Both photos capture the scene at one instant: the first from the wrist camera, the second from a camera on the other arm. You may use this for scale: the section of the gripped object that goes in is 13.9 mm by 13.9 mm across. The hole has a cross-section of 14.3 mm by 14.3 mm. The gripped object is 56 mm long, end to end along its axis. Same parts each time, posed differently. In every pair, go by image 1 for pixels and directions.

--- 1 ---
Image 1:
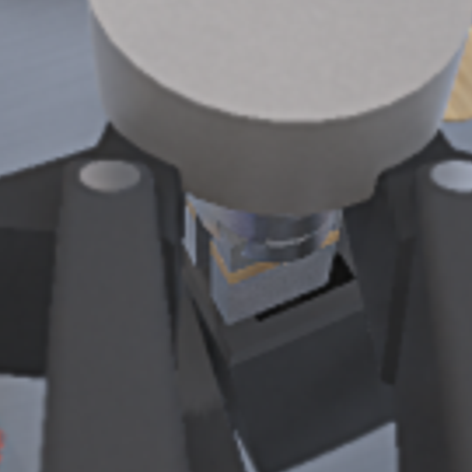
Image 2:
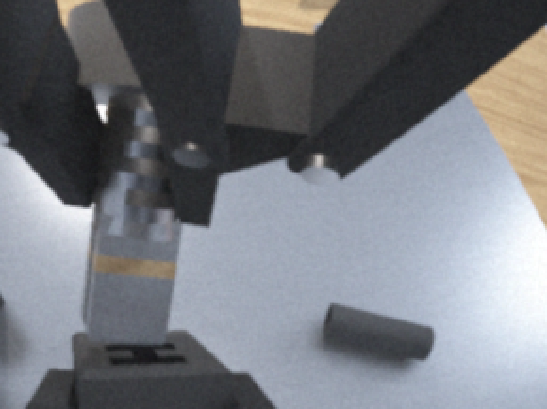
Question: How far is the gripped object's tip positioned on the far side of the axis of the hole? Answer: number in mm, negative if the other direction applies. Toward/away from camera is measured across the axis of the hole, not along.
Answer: -2.7

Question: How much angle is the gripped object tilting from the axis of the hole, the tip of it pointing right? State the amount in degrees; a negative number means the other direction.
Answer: -7

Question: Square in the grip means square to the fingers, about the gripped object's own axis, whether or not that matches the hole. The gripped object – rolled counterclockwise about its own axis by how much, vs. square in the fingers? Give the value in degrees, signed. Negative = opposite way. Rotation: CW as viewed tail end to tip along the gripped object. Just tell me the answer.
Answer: 25

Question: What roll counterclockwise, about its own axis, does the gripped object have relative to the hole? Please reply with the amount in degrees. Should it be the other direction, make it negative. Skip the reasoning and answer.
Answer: 2
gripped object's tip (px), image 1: (252, 264)
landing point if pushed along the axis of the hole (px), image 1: (255, 281)

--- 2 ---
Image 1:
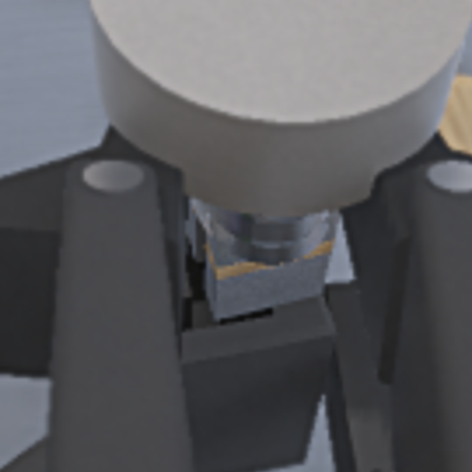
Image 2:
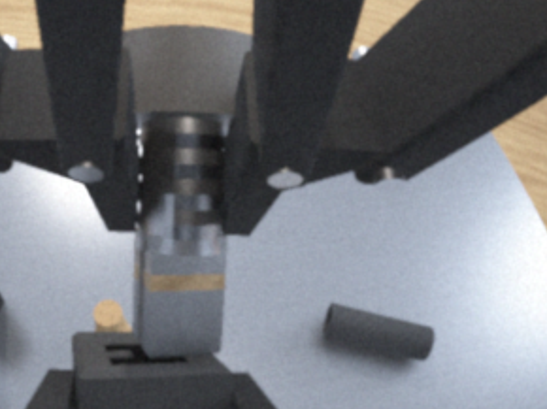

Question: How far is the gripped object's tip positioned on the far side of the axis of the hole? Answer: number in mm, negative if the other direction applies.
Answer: 1.7

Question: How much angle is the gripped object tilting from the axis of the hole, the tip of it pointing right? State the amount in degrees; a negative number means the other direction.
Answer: -1

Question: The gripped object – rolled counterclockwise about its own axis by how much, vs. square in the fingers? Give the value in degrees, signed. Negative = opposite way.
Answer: 16

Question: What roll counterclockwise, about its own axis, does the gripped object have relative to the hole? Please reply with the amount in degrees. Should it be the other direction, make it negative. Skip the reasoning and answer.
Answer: 3
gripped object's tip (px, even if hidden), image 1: (252, 264)
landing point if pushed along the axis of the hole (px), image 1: (252, 270)

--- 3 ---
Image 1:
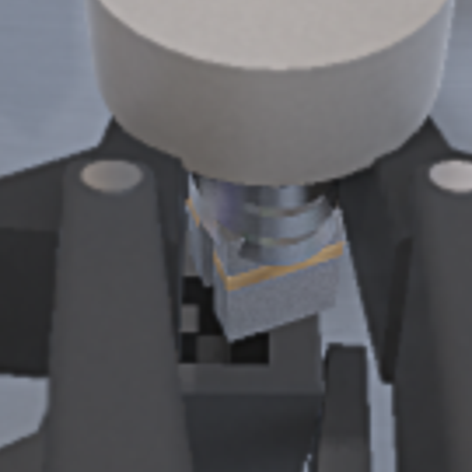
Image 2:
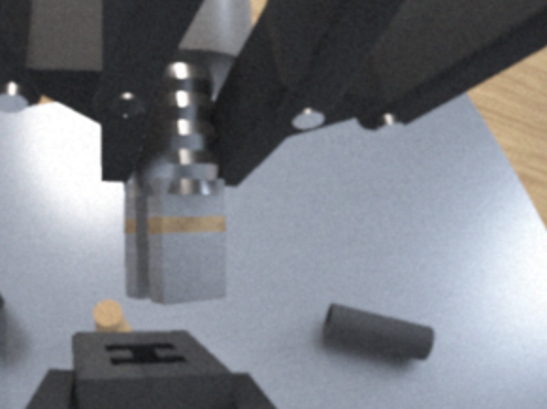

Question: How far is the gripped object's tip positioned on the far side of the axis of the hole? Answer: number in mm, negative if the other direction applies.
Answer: -0.3

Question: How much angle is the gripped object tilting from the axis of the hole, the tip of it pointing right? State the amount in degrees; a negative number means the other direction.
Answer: 2

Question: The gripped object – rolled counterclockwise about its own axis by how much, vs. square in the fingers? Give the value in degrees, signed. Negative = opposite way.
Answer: 20

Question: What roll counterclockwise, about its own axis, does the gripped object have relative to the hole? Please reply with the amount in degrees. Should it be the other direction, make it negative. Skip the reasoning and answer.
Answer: 20
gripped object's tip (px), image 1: (261, 284)
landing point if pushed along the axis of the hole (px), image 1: (257, 323)

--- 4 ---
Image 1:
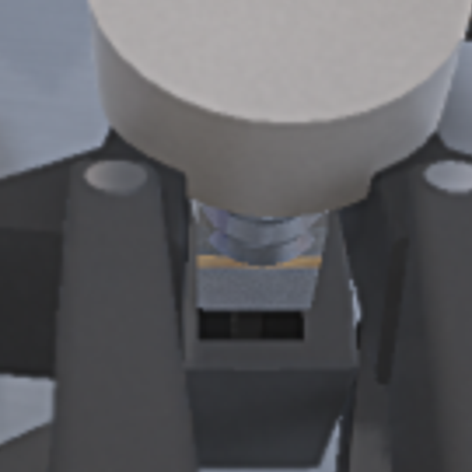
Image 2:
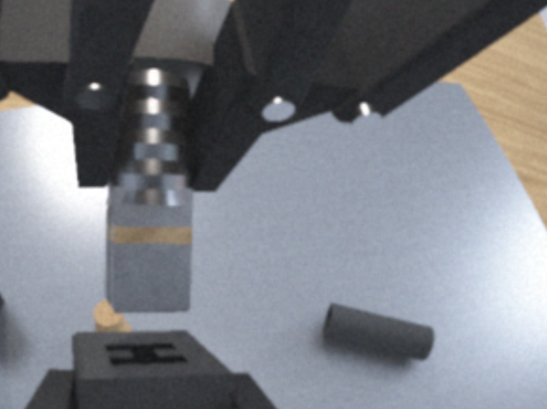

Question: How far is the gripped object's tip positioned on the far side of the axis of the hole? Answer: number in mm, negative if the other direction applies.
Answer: 0.0

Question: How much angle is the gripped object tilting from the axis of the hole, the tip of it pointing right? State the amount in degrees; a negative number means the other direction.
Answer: 0

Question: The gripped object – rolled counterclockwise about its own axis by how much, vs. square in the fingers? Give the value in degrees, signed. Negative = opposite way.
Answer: 0

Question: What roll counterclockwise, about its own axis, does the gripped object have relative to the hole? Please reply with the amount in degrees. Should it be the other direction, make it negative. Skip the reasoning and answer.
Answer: 0
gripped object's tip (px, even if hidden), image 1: (252, 264)
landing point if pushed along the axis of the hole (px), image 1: (250, 295)

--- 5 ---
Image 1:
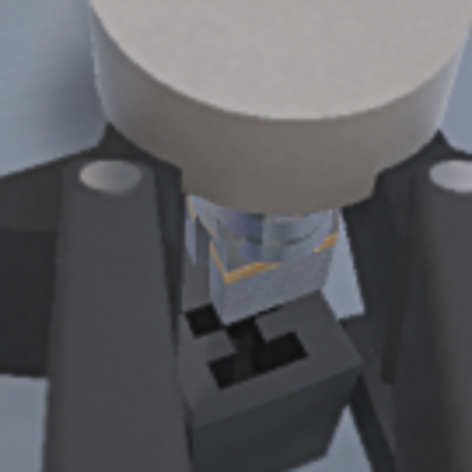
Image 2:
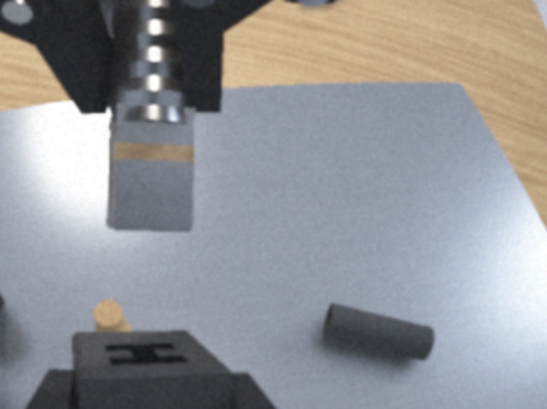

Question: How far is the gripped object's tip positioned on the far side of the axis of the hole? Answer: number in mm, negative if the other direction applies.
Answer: -0.1

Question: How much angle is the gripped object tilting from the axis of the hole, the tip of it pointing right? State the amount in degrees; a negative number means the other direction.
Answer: 0

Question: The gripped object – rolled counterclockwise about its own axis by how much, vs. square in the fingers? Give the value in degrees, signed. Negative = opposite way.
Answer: 23

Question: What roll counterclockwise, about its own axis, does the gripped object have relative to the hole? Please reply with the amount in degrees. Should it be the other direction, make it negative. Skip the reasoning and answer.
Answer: 0
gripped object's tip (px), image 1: (252, 265)
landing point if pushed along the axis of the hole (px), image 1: (245, 335)
